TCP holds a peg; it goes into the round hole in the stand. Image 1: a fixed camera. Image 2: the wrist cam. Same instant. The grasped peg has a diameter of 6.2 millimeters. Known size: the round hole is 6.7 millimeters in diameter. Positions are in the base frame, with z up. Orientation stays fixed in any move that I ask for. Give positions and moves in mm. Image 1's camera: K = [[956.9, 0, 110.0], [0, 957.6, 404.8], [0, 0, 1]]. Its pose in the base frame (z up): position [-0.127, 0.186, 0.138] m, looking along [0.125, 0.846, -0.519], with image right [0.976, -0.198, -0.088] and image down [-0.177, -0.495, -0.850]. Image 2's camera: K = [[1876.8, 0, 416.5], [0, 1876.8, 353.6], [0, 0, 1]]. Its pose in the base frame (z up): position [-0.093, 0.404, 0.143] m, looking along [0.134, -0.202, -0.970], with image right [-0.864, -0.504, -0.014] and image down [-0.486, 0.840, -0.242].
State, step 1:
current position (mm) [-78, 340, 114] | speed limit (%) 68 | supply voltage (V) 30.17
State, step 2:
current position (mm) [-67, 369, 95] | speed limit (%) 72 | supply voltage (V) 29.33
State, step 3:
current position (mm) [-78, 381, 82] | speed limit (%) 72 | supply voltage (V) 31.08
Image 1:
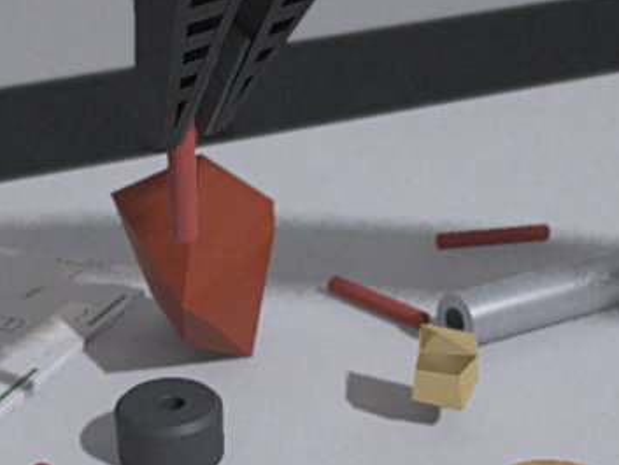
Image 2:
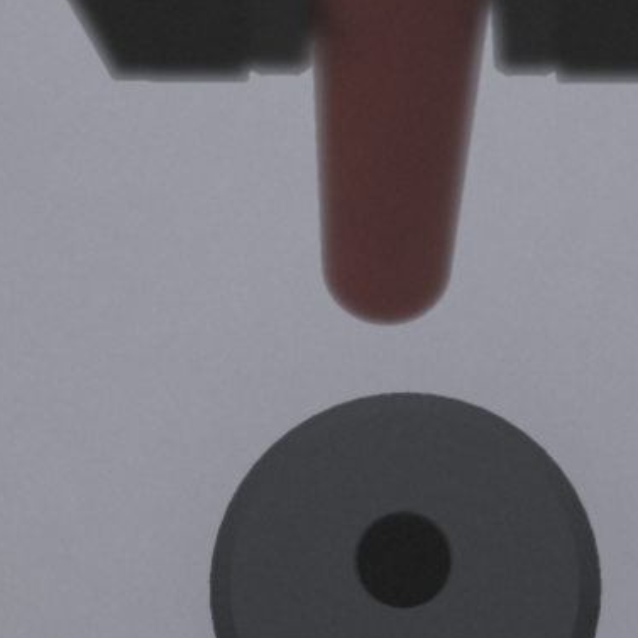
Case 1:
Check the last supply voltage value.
31.08 V

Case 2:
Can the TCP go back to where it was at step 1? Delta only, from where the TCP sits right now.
[0, -41, 32]
